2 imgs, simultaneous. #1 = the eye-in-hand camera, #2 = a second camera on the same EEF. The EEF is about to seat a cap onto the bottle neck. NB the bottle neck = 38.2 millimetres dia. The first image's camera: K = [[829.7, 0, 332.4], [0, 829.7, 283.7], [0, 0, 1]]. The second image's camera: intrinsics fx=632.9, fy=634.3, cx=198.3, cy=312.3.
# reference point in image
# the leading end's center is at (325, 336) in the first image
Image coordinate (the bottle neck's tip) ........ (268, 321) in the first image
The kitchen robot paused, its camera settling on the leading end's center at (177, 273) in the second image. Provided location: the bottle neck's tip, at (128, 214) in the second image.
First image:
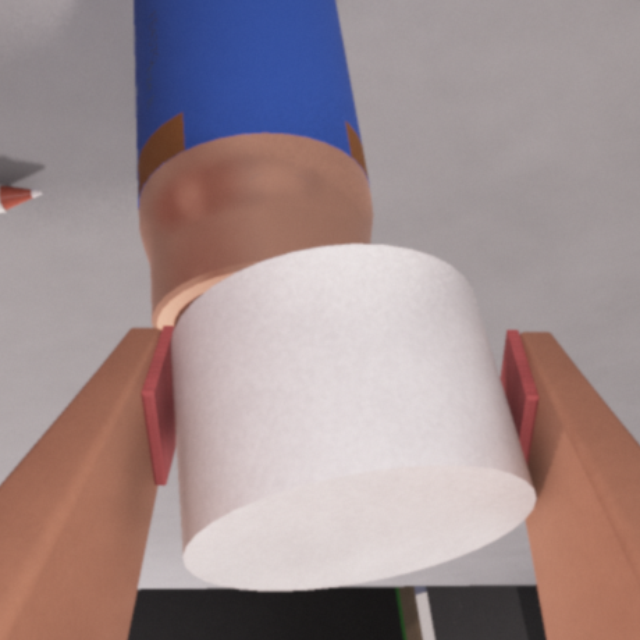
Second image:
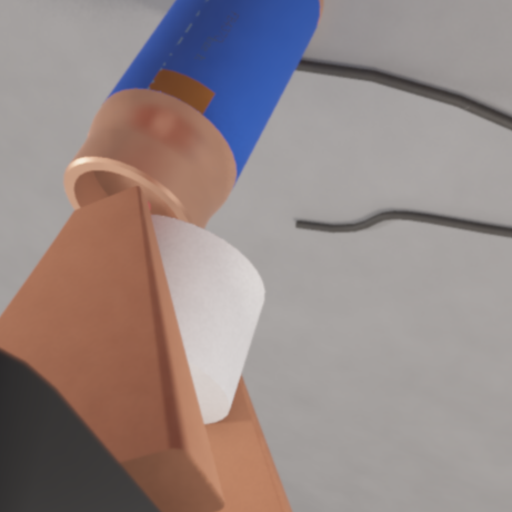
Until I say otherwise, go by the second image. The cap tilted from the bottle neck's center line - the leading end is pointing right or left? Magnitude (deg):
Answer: left, 5.0 degrees
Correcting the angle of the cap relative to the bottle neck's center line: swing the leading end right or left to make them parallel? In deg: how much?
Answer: right, 5.0 degrees
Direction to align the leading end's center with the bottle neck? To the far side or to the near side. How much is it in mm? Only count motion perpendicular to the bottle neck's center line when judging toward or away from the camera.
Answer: far side, 8 mm
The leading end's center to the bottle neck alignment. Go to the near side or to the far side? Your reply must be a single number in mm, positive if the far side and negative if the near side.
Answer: 8
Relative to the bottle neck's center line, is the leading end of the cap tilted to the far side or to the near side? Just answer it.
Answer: far side
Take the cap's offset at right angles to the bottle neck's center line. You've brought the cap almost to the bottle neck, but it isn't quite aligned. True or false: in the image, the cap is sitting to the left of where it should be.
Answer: False
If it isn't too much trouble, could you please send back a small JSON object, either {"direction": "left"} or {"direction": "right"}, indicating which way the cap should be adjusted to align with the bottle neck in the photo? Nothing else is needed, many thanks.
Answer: {"direction": "left"}
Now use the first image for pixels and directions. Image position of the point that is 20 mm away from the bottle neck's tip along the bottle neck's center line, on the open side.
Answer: (280, 436)
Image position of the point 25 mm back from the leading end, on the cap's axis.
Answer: (356, 505)
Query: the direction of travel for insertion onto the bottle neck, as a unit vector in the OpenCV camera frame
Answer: [-0.13, -0.87, 0.47]
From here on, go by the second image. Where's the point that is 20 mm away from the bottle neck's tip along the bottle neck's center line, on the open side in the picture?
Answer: (91, 275)
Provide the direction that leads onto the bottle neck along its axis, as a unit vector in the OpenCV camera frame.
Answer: [0.40, -0.81, 0.44]
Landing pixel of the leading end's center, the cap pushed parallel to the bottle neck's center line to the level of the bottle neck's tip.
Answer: (197, 236)
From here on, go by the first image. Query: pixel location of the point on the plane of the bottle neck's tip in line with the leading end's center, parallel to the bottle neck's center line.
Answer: (315, 263)
